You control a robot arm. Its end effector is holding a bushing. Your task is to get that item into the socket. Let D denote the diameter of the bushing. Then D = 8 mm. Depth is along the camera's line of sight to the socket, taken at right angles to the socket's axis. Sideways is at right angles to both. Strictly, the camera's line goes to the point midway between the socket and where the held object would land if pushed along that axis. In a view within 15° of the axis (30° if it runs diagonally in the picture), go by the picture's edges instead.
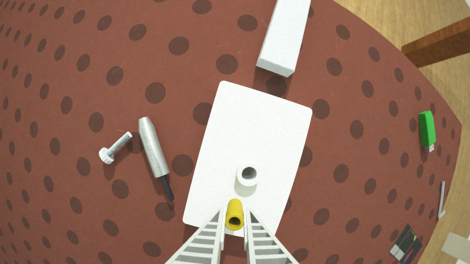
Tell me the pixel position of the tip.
[235, 205]
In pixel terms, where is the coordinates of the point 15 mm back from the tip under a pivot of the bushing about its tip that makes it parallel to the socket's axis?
[237, 215]
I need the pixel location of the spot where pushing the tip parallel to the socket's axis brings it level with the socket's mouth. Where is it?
[234, 204]
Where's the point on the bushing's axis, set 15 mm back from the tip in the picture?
[234, 212]
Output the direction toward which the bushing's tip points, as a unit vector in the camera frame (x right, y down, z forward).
[0.01, 0.10, 0.99]
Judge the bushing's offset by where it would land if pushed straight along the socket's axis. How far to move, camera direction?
13.7 mm toward the camera.
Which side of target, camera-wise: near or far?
Far.
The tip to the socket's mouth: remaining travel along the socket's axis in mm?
Can't tell exactly from nearly end-on: about 0 to 11 mm. A side view would help.
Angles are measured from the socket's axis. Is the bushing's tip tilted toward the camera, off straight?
No.
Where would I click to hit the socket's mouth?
[249, 174]
